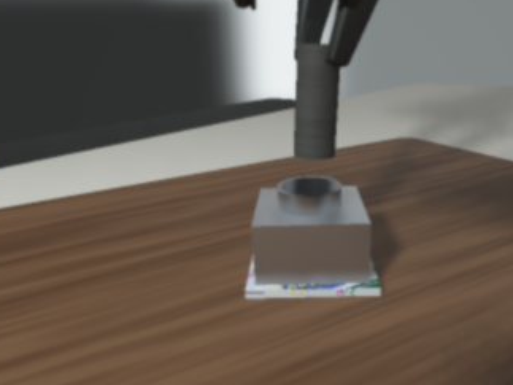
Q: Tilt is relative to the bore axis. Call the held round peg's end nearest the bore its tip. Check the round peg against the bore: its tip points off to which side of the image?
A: Left
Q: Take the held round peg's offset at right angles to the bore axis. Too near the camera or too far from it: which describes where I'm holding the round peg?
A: Too far from it.
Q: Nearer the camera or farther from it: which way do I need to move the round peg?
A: Nearer the camera.
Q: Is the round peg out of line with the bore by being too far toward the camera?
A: No
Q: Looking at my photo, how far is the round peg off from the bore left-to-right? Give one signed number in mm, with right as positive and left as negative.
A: +3 mm
